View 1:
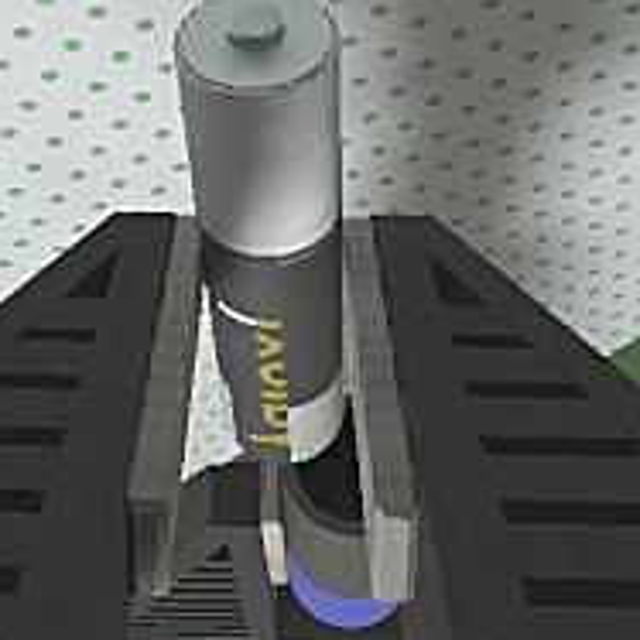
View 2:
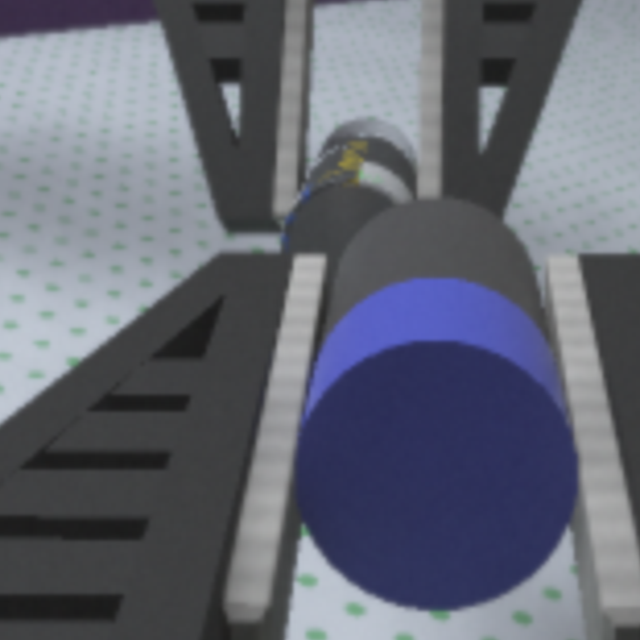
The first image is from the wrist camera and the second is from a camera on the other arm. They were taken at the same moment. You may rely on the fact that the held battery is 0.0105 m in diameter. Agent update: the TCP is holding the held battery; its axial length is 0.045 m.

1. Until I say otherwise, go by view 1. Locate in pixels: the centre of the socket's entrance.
(354, 462)

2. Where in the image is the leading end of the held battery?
(283, 409)

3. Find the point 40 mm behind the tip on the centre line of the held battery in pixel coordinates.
(259, 81)

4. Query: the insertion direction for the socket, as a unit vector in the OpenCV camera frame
[0.05, 0.67, 0.74]

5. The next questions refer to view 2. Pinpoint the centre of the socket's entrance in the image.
(436, 297)

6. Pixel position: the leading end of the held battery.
(350, 247)

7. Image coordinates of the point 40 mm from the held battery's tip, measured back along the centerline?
(366, 172)

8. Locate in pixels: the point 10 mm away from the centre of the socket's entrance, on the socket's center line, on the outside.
(436, 254)

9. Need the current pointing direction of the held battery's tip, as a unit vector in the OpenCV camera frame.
[0.00, 0.04, -1.00]

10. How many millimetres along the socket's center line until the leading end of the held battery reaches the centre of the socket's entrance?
11.4 mm

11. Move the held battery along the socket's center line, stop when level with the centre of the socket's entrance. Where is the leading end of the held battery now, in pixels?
(340, 296)

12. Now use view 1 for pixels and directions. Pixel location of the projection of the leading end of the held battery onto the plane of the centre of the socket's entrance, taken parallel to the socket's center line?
(286, 463)

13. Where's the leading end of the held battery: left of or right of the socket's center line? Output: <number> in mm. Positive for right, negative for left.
-6.4

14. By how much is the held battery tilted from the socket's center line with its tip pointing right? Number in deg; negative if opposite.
1.3

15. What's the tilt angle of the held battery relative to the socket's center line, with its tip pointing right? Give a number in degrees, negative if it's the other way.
1.3

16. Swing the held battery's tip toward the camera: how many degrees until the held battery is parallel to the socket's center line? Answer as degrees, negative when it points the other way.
-5.5

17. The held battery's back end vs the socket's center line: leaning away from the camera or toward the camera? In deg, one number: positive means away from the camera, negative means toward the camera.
5.5
